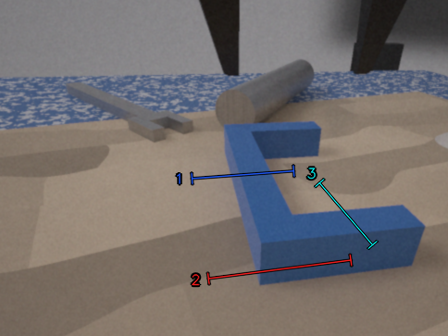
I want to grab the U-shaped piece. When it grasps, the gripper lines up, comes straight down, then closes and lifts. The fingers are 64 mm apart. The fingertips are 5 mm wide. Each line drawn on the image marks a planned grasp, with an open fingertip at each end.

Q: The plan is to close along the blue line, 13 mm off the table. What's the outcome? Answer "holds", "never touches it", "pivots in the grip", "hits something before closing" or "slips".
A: holds
